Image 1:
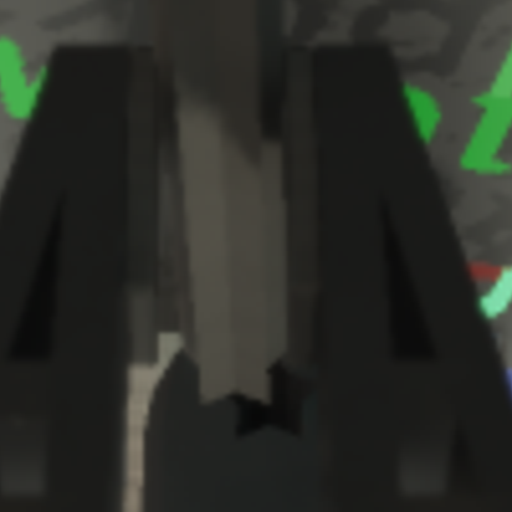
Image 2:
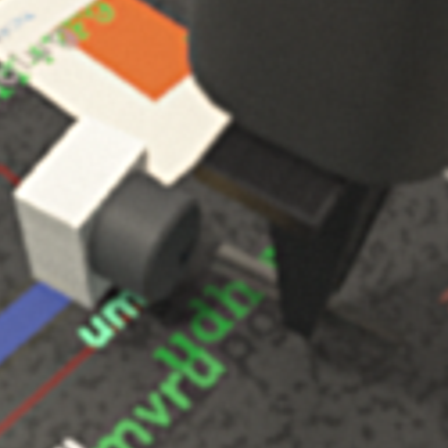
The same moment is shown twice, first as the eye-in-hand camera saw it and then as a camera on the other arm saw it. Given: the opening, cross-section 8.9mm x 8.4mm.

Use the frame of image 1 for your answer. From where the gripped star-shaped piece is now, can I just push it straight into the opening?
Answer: Not yet. Shift the gripped star-shaped piece 2.7 mm right and 2.3 mm away from the camera. Then push it straight in.
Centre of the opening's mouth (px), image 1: (269, 396)
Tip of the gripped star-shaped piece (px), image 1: (234, 364)
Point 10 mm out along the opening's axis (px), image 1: (272, 332)
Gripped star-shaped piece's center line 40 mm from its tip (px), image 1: (216, 24)
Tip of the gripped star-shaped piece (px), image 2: (218, 255)
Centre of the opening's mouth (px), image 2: (186, 253)
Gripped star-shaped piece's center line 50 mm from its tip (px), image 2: (375, 331)
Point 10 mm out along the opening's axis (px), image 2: (215, 268)
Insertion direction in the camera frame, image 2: [-0.84, -0.43, 0.34]
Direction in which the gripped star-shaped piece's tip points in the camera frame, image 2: [-0.86, -0.41, 0.31]
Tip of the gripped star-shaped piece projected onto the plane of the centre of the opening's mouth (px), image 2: (191, 241)
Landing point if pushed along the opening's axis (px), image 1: (234, 421)
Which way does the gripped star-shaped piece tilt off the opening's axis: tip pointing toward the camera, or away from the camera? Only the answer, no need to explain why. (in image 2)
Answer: Toward
